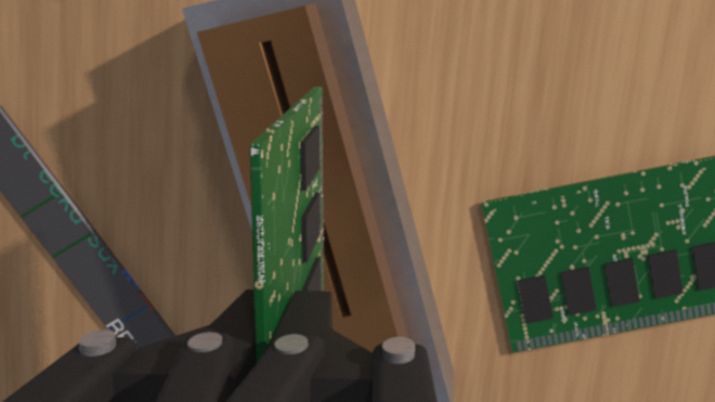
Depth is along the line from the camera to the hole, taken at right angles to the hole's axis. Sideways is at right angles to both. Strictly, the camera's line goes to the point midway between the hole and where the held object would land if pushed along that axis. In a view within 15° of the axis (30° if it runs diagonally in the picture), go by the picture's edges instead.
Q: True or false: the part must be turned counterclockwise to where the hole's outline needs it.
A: True
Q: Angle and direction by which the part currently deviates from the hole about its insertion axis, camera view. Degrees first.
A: 15° clockwise
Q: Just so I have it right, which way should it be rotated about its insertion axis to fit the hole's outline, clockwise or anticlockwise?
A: Anticlockwise
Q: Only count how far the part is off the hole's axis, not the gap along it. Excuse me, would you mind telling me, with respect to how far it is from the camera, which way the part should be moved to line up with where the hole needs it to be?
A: Nearer the camera
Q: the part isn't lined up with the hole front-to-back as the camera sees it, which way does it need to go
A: forward, toward the camera
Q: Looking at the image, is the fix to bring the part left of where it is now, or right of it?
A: The fix is to bring it left.
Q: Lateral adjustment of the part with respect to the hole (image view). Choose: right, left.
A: Left
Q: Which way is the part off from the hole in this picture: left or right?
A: right
